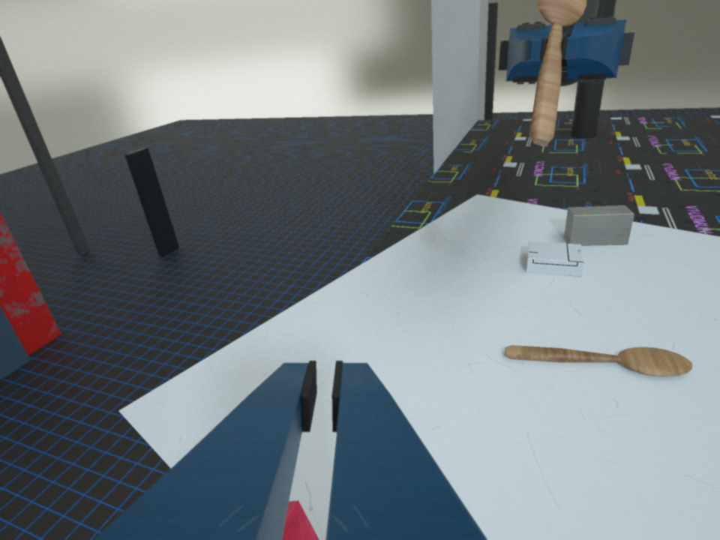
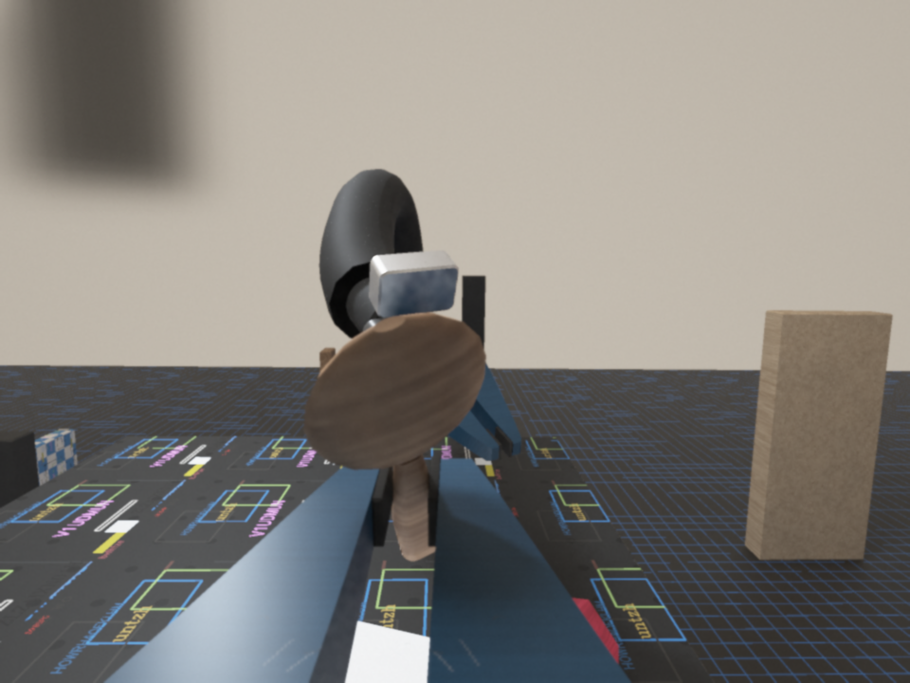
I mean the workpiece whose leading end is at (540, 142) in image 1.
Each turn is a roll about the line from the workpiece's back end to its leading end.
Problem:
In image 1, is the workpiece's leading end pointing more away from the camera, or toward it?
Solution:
toward
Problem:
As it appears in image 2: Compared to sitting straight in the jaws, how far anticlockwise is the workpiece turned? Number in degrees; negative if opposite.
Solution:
26
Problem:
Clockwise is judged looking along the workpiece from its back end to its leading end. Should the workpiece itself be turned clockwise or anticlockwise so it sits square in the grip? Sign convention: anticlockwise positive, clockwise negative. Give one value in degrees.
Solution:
-26
